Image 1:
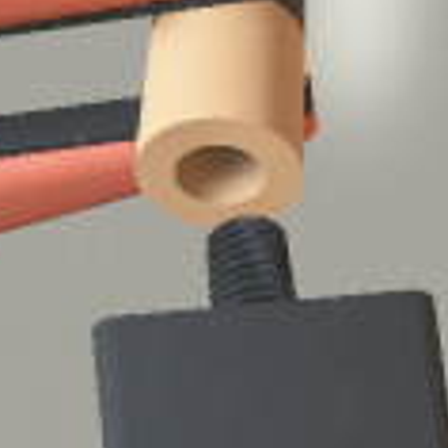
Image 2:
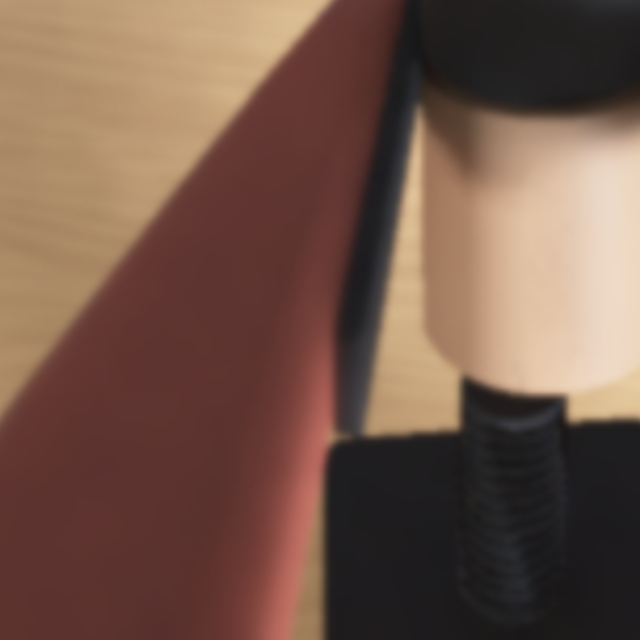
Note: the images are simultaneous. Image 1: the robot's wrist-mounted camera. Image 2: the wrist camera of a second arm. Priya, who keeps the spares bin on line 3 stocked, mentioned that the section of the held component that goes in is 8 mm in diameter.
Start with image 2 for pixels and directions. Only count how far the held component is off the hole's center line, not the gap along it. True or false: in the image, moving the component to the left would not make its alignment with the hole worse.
False

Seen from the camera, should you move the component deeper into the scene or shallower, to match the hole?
Shallower

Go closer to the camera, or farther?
Closer.

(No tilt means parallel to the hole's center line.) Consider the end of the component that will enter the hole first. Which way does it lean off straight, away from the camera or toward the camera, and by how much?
Toward the camera, 8°

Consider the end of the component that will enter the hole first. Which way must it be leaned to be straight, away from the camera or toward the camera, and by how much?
Away from the camera, 8°
